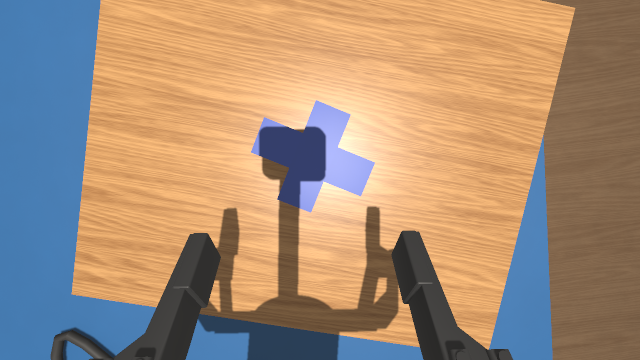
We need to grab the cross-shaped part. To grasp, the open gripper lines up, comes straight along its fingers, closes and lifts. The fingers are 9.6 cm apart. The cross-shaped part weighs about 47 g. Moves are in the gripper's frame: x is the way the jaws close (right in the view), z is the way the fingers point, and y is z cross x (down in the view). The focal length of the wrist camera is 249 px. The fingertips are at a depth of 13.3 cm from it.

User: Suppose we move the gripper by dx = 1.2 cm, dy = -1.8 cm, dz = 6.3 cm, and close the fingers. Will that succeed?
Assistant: No

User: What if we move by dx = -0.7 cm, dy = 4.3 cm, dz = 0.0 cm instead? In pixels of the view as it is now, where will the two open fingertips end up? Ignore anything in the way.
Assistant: (223, 280) and (369, 277)

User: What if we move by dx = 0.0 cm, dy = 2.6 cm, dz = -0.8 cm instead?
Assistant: (224, 280) and (388, 277)

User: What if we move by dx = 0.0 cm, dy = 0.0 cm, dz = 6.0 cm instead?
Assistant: (239, 168) and (375, 167)

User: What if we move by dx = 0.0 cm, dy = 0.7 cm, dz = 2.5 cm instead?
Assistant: (229, 215) and (383, 213)

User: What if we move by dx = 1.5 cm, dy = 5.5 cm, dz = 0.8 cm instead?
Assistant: (262, 275) and (396, 273)

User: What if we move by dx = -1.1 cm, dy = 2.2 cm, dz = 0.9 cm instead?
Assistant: (212, 250) and (367, 248)
